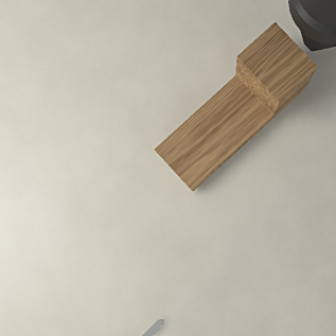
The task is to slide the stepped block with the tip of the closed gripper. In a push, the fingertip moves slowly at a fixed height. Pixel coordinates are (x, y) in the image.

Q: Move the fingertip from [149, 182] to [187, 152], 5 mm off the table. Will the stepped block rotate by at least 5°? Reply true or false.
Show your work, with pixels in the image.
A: In the image, it goes mostly right.
The center of mass is at [251, 96]. Projected to the push's height, it's at [250, 101].
The push's line passes through the center of mass.
Pushing right, through the center of mass, slides it with almost no turn.
Answer: false
